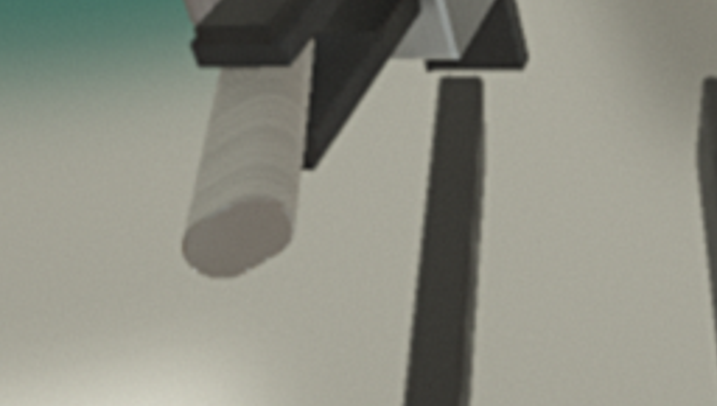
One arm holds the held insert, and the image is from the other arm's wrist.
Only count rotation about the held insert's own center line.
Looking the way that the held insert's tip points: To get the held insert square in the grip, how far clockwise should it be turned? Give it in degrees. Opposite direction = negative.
-20
